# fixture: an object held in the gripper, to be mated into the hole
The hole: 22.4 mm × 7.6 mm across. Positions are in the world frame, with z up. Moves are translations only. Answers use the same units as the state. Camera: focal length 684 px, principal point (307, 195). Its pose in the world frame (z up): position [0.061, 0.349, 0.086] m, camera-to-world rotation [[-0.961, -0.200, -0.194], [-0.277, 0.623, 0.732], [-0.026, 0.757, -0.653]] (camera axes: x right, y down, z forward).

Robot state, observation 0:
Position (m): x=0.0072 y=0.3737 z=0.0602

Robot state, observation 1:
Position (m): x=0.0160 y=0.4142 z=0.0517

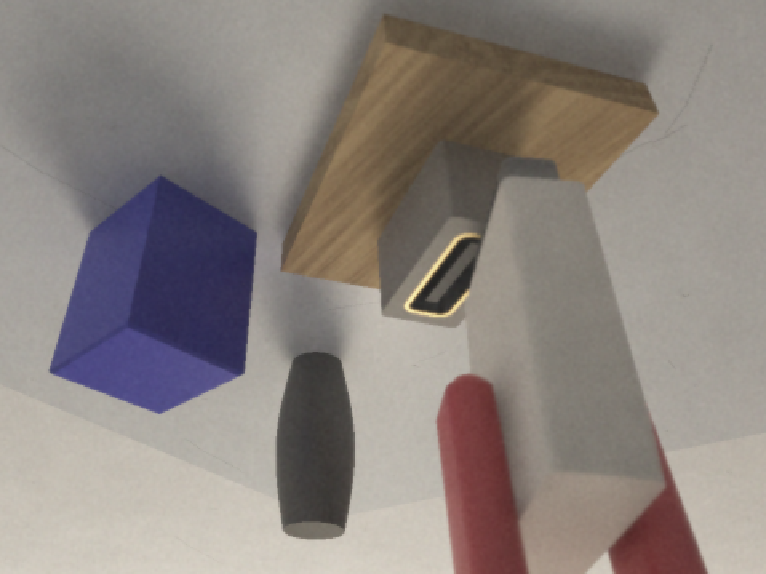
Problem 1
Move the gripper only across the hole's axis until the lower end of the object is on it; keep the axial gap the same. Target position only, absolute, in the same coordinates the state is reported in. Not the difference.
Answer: x=0.0160 y=0.4331 z=0.0517
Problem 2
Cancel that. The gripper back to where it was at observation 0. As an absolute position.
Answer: x=0.0072 y=0.3737 z=0.0602
